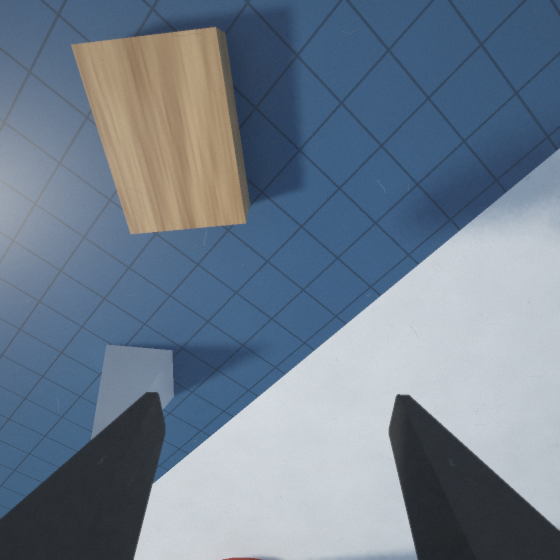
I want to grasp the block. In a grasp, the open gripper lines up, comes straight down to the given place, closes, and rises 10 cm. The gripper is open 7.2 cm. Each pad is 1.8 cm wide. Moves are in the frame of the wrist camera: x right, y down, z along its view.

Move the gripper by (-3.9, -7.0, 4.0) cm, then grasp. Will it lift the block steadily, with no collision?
No

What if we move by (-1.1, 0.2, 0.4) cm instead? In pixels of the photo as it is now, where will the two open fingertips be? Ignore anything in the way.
(131, 414) and (353, 415)

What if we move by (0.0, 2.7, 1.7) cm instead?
(177, 469) and (377, 471)

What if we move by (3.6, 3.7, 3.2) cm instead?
(276, 476) and (457, 477)

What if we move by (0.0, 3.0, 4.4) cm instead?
(194, 444) and (361, 446)
